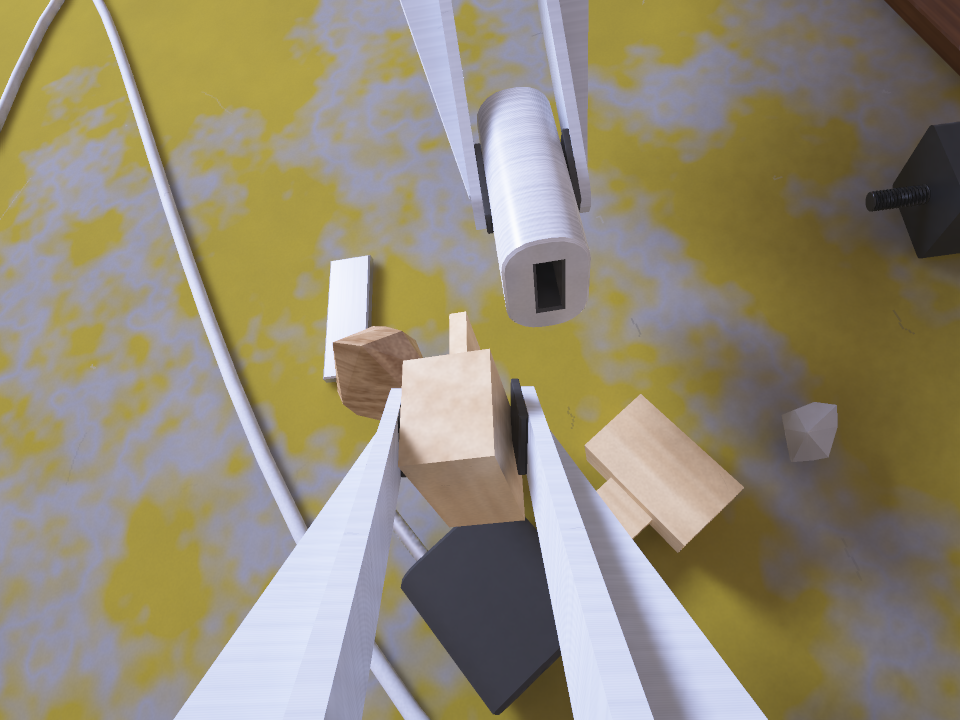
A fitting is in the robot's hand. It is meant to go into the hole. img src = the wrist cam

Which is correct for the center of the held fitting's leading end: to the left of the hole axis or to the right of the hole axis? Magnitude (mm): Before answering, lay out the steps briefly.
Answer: Tip at (465,331), hole at (549,287)
Gap along the axis ≈ 8.9 mm
Pushed straight in, it lands at (461,300)
Its miss has a component of 88.9 px to the left
Scale that way ≈ 4.3 px/mm
Offset = 88.9 / 4.3 = 20.7 mm
So: left, 20.7 mm
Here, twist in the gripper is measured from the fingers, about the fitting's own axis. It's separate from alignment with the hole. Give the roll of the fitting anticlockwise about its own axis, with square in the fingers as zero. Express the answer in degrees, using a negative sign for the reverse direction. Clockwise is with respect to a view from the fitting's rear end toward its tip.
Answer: 13
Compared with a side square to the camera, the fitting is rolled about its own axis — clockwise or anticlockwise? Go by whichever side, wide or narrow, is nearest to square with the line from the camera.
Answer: anticlockwise
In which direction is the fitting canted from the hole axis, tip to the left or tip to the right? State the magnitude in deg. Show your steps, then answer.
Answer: Tip at (465,331)
30 mm back along its center line: (467,454)
If it were straight, that would be at (479,454)
The difference has a component of 11.4 px to the left
At about 5.0 px/mm, that's 11.4 / 5.0 = 2.3 mm
Its rear end leans asin(2.3 / 30) = 4° that way, so its tip points to the right
So: right, 4°
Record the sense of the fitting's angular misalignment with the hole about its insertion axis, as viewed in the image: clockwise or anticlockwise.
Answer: anticlockwise
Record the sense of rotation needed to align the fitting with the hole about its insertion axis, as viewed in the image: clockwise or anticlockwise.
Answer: clockwise
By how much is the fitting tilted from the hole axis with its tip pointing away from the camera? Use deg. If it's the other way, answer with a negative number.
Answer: 1
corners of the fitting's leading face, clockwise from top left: (450,313), (466,311), (479,347), (465,349)
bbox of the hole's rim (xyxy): [536, 261, 562, 311]
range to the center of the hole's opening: 14.3 cm
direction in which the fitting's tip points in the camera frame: [-0.03, -0.84, 0.54]
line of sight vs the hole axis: 53°
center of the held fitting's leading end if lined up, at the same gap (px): (556,318)
